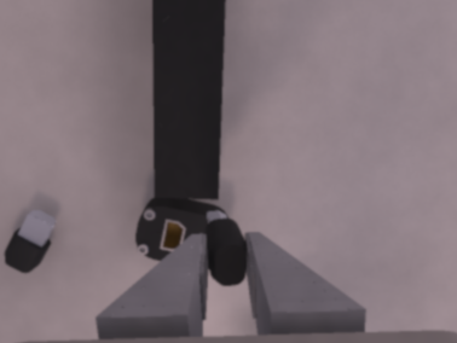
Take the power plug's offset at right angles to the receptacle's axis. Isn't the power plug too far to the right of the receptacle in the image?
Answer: Yes
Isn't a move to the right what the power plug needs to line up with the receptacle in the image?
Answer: No
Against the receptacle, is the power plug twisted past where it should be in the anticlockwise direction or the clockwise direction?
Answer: anticlockwise
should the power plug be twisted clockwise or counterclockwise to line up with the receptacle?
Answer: clockwise
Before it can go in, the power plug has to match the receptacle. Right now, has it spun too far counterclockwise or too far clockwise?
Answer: counterclockwise
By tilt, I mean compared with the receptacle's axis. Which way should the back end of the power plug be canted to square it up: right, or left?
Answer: It should be canted left.
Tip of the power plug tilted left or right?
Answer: Left
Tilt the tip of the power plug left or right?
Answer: Right
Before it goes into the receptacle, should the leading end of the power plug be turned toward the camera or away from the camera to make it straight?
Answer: toward
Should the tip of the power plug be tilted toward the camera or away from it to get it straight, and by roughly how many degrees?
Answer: Toward the camera, 2°
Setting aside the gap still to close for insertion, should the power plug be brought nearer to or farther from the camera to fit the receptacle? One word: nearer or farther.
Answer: farther
